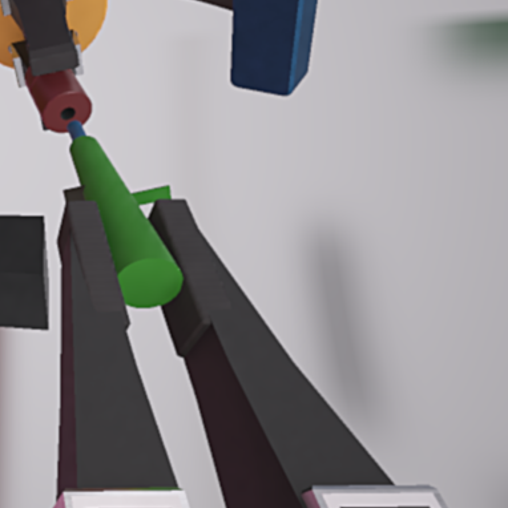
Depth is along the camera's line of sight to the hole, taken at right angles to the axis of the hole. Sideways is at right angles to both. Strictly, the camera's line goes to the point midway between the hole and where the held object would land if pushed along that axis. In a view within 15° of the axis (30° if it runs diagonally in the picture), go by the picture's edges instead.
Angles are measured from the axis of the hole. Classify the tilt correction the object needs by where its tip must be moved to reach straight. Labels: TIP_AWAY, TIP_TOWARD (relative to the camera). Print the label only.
TIP_TOWARD

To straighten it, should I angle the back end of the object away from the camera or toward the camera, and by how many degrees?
Away from the camera, 12.7 degrees

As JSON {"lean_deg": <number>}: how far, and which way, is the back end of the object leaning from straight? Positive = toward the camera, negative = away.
{"lean_deg": 12.7}

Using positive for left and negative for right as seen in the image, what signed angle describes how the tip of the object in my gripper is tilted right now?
-1.7°

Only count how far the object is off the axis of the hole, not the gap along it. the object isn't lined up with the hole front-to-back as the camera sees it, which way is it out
forward, toward the camera
